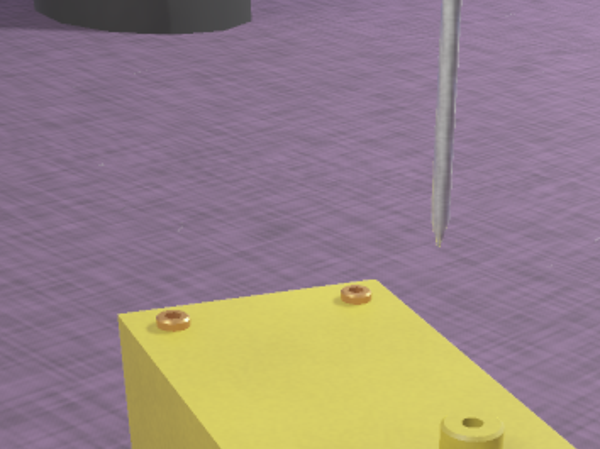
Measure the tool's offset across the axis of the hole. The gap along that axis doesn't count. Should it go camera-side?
Yes.

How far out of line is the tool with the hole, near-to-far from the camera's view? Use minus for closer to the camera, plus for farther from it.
+2.4 mm

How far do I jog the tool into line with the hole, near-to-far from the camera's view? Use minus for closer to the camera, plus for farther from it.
-2.4 mm

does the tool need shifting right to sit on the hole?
yes

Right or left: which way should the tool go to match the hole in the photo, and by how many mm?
Right, 4.5 mm

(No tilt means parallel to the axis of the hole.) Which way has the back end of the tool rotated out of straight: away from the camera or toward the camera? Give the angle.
Away from the camera, 5.3°
